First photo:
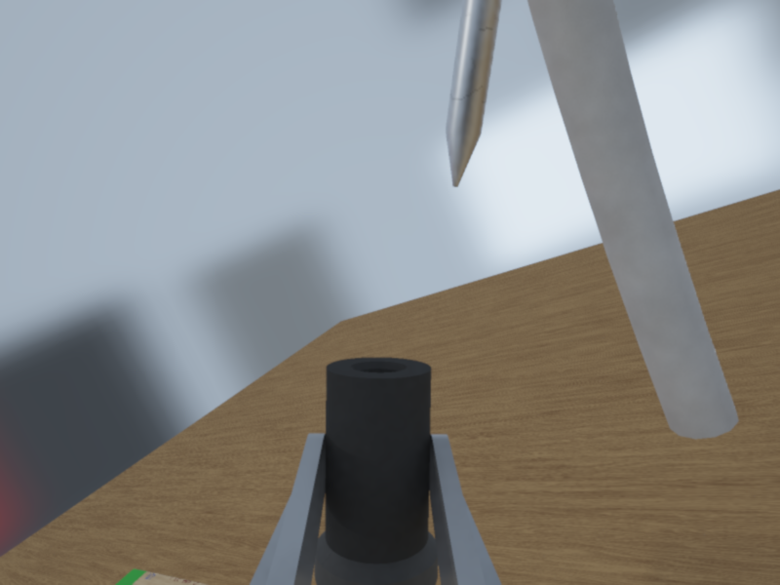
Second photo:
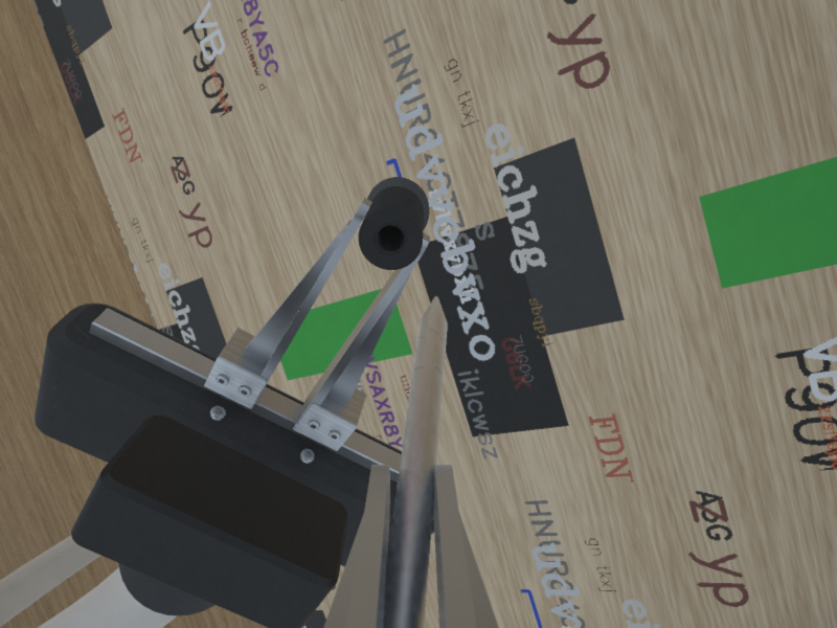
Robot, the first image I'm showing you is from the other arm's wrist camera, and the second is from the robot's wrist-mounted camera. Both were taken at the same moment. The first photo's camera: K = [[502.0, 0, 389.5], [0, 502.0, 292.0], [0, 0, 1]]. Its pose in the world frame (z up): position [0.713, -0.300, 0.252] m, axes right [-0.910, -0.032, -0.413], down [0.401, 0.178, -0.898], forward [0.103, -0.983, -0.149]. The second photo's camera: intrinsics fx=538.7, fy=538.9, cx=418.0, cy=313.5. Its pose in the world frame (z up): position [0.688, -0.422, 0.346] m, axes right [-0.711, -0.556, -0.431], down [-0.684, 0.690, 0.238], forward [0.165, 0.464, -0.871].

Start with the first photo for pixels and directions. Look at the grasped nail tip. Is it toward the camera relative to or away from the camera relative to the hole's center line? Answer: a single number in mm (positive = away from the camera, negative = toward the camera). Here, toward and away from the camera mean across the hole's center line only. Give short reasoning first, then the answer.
The first photo: leading end at (455, 186), hole at (378, 366)
The second photo: leading end at (436, 298), hole at (390, 239)
Let g be the gap along the axis, d the offset away from the first photo's camera, and s the offset to the right in the first photo
s ≈ 11.0 mm
In the first photo it looks 26.9 mm out along the axis: 0.98 g + 0.2 d - 0.01 s = 26.9
In the second photo it looks 9.0 mm out along the axis: 0.29 g - 0.89 d + 0.35 s = 9.0
Solving: g = 27.0 mm, d = 3.0 mm
Answer: 3.0

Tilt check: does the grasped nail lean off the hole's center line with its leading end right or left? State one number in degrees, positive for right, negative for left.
-6

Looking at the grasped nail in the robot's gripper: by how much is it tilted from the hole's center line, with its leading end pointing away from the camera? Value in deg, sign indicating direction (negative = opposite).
16
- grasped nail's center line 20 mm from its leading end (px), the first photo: (476, 40)
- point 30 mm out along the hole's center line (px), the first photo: (381, 162)
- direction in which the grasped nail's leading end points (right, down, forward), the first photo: [-0.10, 0.94, 0.33]
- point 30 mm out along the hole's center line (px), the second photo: (379, 285)
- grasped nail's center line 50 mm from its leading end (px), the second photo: (409, 544)
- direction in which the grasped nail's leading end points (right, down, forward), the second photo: [0.09, -0.65, 0.75]
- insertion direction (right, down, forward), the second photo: [0.02, -0.41, 0.91]
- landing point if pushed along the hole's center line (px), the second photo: (435, 255)
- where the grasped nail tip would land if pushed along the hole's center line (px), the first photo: (451, 364)
